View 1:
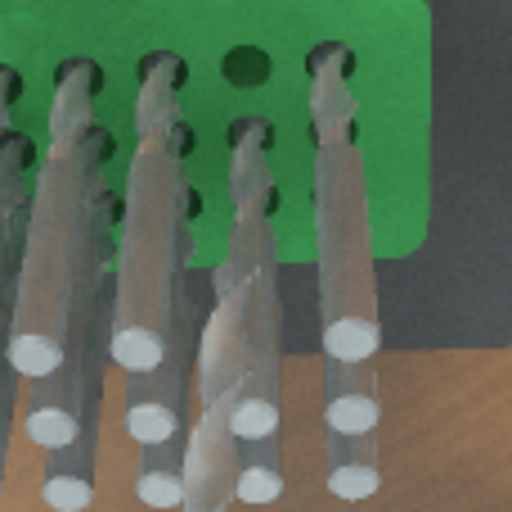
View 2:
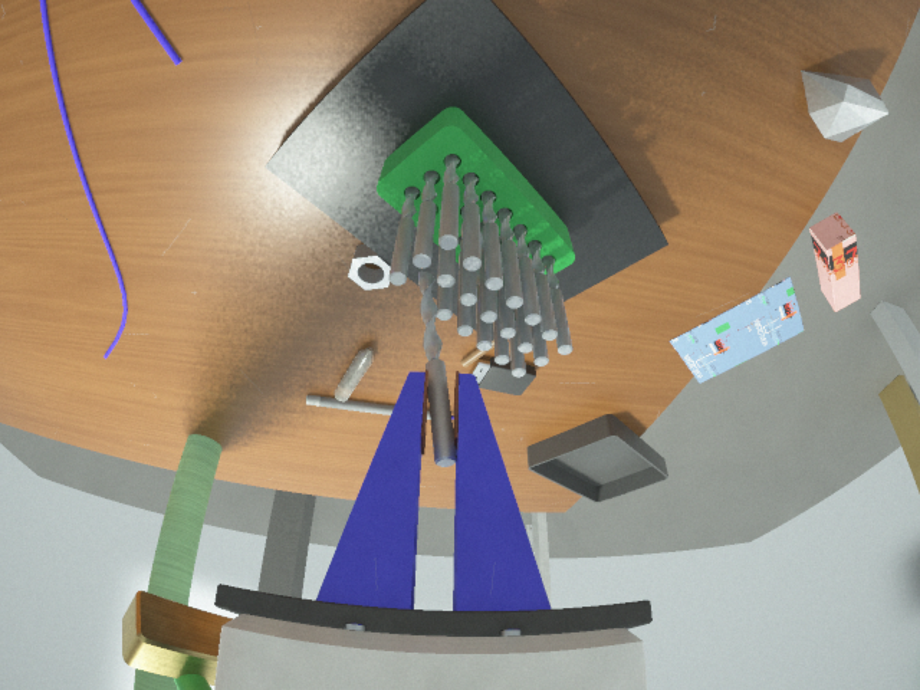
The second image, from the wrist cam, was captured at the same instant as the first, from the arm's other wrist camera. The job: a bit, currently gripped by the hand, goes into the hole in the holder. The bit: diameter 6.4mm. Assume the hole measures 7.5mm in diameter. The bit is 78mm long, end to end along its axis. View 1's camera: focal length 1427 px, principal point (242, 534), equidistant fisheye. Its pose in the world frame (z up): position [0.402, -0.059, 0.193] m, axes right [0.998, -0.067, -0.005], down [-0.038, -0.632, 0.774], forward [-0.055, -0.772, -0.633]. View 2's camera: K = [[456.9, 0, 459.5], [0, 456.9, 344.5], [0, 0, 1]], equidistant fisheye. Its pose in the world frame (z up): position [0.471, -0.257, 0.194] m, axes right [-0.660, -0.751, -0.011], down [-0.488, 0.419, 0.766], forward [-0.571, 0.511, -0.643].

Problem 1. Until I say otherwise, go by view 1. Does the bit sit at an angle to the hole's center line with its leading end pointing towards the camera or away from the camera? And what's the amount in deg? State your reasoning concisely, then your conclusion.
If it were straight, the bit would be seen about 40° from end-on
It's seen about 46° from end-on
Its rear end leans 46 - 40 = 6° away from the camera, so its leading end points towards the camera
=> Towards, 6°
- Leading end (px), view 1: (237, 270)
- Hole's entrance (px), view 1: (246, 67)
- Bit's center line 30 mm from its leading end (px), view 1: (211, 474)
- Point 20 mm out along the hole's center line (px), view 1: (246, 147)
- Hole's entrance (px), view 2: (430, 209)
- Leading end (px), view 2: (425, 274)
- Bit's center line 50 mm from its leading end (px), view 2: (437, 381)
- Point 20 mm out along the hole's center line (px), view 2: (428, 235)
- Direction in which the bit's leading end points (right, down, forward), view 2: [-0.12, -0.76, 0.63]
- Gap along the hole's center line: 44.9 mm
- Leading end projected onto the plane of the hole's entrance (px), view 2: (432, 210)
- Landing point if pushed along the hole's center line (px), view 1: (239, 68)
